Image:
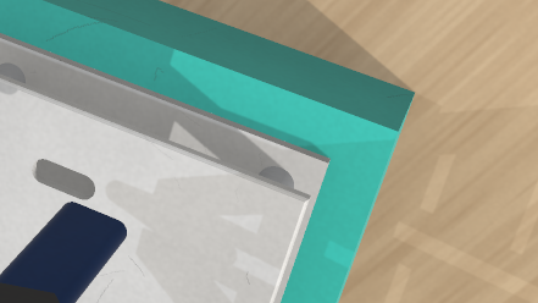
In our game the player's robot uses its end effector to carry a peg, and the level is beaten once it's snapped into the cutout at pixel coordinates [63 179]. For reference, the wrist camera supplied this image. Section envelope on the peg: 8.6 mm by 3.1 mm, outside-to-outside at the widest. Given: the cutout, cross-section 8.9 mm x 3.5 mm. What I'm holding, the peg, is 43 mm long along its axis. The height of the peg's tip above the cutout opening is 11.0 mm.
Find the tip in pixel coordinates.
x=94, y=222
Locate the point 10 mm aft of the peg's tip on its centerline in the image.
x=65, y=255
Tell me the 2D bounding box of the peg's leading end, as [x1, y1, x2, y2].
[61, 202, 127, 242]
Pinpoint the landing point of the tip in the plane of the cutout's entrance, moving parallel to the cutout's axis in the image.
x=121, y=189
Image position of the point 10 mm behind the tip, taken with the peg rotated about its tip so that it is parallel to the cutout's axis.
x=65, y=255
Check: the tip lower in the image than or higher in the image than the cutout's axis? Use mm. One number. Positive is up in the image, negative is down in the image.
-0.1
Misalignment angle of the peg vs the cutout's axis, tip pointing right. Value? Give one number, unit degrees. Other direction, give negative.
0
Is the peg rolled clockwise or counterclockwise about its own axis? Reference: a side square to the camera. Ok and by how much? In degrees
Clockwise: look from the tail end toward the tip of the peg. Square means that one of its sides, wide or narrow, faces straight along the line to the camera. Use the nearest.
21° counterclockwise
